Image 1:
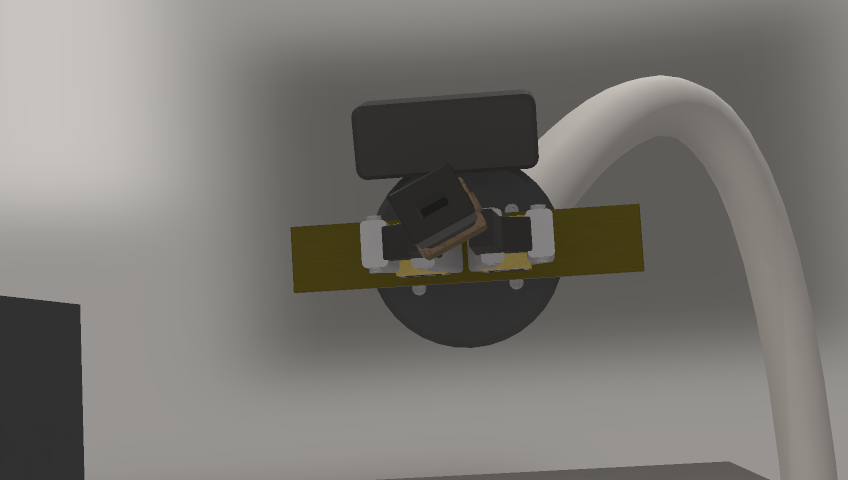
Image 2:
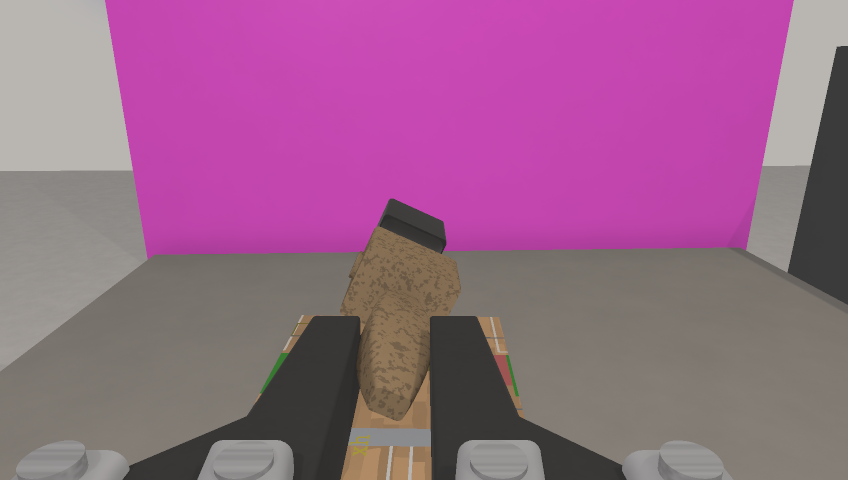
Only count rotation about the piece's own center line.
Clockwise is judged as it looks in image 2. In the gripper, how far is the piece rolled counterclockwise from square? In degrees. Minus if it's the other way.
-25
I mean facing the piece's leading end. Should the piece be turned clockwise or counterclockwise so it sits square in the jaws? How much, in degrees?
25° clockwise
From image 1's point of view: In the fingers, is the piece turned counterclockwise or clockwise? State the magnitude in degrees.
25° counterclockwise
